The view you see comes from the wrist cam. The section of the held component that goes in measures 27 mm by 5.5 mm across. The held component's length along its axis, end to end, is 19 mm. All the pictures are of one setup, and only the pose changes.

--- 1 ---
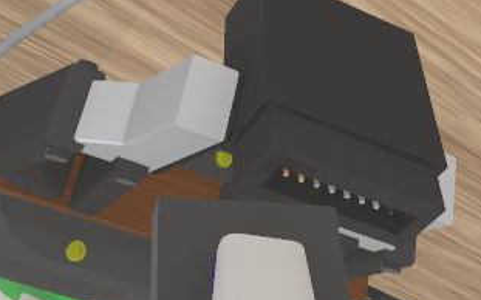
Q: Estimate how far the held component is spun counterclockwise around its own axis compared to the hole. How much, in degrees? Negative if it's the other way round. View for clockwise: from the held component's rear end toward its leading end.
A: 15.8
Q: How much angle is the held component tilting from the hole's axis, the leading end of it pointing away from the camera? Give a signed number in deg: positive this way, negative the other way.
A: -7.1
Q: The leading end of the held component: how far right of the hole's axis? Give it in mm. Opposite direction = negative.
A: -15
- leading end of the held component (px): (244, 209)
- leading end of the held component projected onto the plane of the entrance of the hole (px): (244, 165)

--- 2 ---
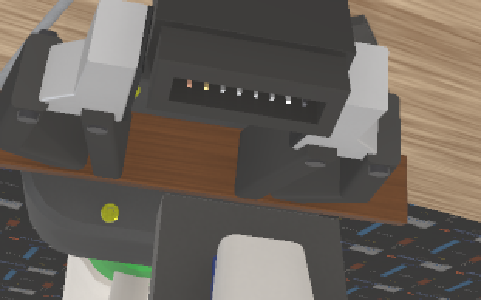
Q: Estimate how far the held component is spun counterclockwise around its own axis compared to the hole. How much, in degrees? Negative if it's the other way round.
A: 0.0
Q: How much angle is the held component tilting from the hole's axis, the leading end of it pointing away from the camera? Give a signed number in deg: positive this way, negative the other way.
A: 0.0
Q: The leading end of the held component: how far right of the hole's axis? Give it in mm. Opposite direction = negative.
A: 0
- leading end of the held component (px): (248, 216)
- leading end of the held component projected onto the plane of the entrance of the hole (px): (247, 101)

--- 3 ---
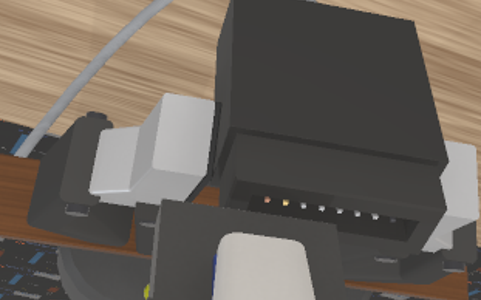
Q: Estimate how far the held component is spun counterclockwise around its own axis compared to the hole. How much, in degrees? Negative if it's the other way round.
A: 0.1
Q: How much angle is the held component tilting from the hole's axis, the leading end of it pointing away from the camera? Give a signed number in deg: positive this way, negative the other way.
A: 5.9
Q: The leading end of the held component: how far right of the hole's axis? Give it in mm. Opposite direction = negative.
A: -13
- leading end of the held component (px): (245, 222)
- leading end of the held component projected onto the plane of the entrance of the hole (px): (246, 205)

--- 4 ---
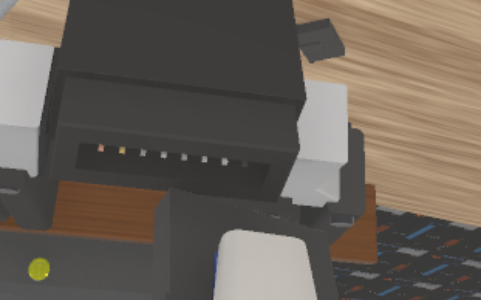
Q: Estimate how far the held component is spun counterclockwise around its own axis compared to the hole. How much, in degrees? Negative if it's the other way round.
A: -15.8
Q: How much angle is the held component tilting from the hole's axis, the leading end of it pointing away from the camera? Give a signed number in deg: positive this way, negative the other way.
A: 2.4
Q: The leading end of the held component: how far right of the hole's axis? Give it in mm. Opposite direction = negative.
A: 10
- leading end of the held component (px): (242, 219)
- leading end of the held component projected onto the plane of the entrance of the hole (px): (242, 217)

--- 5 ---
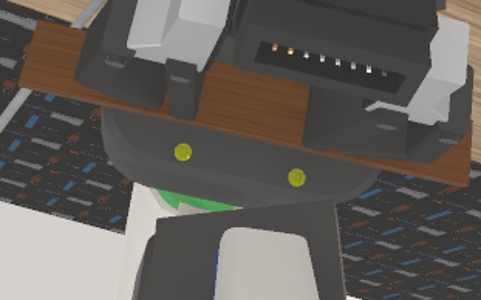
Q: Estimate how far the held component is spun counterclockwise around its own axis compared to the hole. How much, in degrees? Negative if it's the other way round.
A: 24.0
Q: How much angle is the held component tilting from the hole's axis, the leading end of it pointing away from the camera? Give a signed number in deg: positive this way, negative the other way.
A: 4.5
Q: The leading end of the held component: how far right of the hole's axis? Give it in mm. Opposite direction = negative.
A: -12
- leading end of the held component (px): (247, 217)
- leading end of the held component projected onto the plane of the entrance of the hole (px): (264, 60)

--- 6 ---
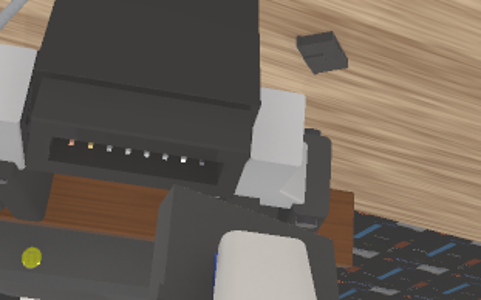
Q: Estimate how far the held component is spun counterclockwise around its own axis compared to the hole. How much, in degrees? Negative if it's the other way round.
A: -13.8
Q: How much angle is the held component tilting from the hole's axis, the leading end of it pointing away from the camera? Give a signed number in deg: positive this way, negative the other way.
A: 4.5
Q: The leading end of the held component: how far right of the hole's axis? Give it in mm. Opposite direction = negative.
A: 18
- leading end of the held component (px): (247, 221)
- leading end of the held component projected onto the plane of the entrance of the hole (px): (247, 177)
